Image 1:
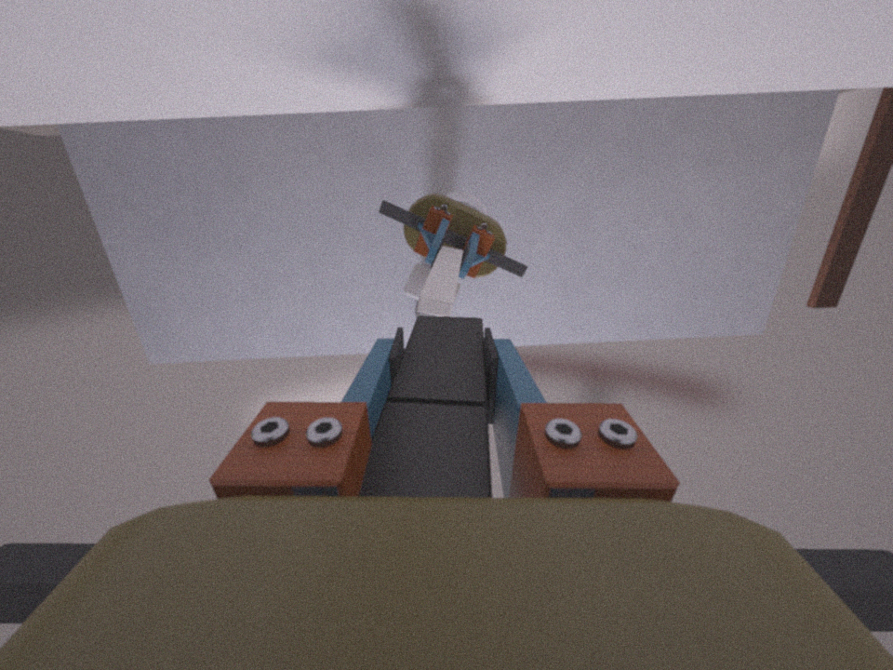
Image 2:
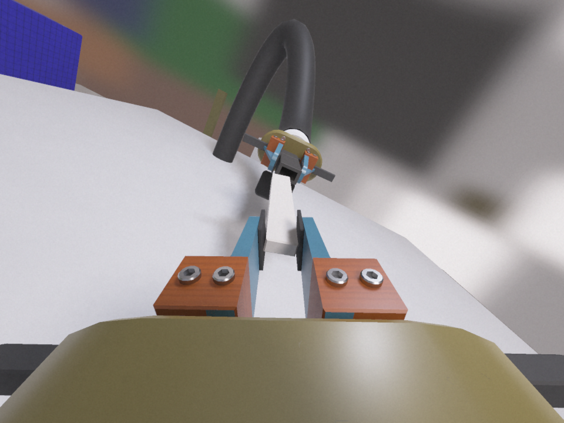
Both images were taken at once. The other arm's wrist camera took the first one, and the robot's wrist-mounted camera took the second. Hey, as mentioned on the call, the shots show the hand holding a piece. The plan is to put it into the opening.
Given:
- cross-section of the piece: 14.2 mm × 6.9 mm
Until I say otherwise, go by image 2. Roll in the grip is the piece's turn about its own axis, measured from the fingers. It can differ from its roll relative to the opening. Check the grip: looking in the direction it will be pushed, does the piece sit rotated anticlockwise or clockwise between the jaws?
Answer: It sits rotated clockwise between the jaws.
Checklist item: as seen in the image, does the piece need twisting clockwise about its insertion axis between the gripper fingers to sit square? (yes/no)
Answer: No
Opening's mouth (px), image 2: [288, 173]
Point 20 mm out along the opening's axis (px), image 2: [288, 180]
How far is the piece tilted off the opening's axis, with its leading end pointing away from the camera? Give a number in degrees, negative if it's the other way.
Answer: 0
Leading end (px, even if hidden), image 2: [280, 178]
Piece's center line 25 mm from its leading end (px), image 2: [280, 189]
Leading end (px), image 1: [434, 307]
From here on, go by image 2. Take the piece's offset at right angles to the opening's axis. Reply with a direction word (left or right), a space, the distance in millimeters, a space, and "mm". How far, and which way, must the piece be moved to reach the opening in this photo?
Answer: right 7.0 mm
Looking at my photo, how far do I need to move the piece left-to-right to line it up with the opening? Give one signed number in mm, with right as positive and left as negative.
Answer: +7.0 mm
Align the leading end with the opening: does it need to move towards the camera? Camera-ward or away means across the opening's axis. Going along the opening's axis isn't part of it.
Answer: No
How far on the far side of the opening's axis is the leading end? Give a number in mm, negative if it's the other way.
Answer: -3.0
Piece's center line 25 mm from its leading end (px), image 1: [440, 288]
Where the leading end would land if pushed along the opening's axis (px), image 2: [280, 170]
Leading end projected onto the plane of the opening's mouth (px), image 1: [427, 334]
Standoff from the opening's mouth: 24.5 mm
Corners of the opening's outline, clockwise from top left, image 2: [282, 166], [297, 173], [293, 181], [278, 174]
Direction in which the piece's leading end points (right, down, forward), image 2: [0.00, -0.44, 0.90]
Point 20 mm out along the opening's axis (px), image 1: [452, 313]
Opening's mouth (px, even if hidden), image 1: [449, 336]
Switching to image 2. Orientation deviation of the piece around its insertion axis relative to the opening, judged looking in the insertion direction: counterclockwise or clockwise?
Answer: counterclockwise
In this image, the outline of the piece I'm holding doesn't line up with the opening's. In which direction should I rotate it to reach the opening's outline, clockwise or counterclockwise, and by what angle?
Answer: Clockwise, 11°.
